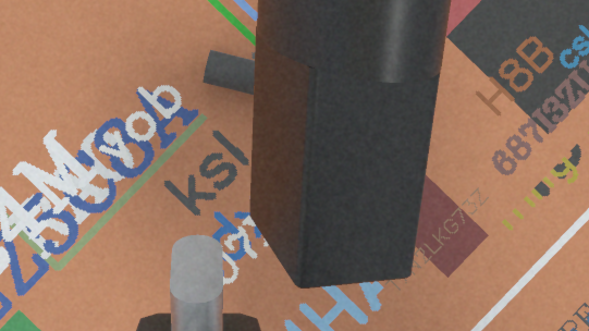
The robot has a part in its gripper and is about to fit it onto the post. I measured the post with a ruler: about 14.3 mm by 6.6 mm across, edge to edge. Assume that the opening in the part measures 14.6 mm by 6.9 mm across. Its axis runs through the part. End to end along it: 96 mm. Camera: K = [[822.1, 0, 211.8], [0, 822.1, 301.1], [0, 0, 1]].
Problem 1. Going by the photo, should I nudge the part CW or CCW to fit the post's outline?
Nudge it 13° CW.
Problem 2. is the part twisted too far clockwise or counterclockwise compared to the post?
counterclockwise
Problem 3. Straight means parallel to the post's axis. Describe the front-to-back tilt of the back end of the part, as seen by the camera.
Leaning away from the camera
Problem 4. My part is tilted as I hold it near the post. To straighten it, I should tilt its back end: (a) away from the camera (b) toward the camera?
b
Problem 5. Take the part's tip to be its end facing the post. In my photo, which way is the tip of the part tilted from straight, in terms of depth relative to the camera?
Toward the camera
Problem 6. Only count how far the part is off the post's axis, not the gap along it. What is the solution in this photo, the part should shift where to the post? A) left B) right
A
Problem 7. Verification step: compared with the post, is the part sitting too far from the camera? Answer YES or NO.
YES
